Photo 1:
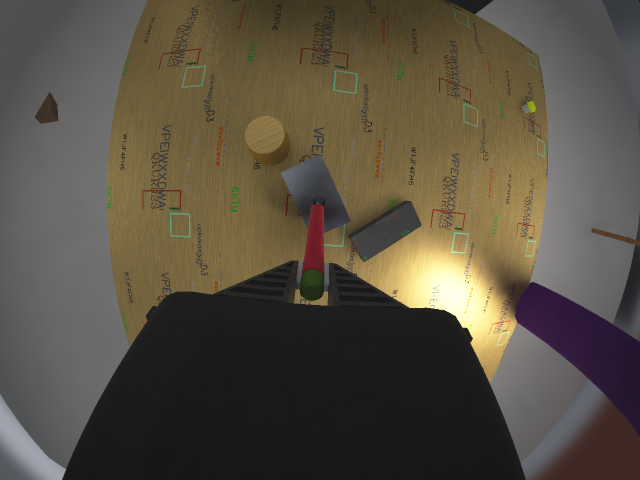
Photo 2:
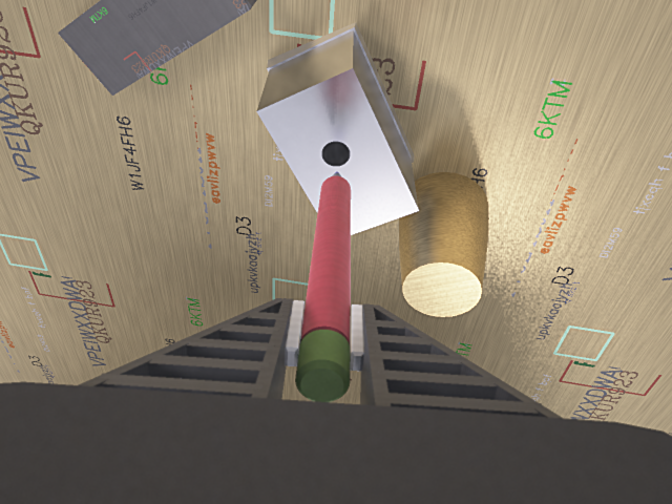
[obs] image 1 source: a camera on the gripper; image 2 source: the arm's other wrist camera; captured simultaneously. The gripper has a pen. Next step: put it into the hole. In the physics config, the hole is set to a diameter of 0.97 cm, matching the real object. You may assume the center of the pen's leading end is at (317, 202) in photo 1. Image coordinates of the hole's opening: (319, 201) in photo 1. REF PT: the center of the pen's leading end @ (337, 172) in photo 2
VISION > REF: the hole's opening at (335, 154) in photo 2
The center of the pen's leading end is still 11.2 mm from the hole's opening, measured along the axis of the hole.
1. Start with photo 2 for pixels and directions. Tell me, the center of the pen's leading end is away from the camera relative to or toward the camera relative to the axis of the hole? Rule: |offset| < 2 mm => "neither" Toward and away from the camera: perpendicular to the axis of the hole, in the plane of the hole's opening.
neither

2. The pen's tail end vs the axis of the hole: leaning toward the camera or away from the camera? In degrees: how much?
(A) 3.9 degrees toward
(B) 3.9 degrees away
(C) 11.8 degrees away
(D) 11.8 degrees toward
D

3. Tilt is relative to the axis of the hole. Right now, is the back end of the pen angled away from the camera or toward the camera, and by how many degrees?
Toward the camera, 11.8 degrees

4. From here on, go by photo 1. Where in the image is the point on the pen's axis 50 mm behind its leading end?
(315, 231)

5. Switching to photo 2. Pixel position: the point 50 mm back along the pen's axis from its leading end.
(332, 241)

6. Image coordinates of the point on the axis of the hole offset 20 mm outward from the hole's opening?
(334, 186)

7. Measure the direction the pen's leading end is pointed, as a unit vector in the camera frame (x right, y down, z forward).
[0.03, -0.46, 0.89]

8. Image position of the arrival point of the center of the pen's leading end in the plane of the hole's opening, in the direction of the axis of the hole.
(337, 155)

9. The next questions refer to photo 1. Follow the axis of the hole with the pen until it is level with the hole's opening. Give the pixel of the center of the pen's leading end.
(318, 201)

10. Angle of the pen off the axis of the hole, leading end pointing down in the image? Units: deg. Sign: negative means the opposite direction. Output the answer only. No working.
-11.8
